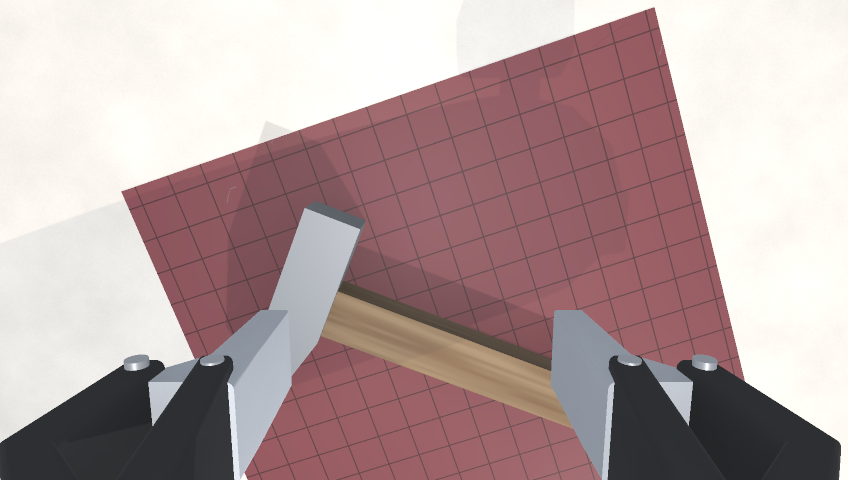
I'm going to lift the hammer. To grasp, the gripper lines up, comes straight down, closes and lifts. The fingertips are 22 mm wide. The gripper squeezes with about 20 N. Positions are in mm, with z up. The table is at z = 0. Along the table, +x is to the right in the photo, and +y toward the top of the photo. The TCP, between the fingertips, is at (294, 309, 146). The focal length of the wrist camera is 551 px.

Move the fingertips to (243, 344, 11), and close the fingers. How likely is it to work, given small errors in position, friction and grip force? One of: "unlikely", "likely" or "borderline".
unlikely

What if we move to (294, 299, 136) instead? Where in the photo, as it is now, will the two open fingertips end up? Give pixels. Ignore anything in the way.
(299, 367) and (542, 366)

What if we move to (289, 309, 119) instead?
(293, 317) and (516, 317)

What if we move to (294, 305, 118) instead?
(310, 329) and (531, 329)

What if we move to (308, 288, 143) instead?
(343, 415) and (594, 415)

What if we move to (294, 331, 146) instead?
(286, 270) and (555, 271)

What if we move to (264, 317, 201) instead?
(47, 423) and (459, 423)

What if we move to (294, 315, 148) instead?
(287, 333) and (555, 333)

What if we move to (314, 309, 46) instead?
(385, 265) and (545, 265)
